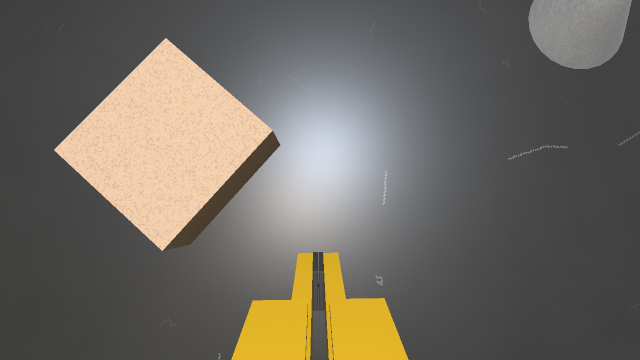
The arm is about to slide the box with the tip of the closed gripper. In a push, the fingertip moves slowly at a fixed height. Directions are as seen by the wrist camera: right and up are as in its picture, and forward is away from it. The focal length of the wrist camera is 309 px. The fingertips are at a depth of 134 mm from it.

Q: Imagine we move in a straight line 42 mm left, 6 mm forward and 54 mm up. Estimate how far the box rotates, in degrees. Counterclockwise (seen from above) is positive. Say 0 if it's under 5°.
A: 24

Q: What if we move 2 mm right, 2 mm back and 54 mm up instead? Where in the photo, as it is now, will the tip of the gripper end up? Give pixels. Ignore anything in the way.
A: (322, 144)
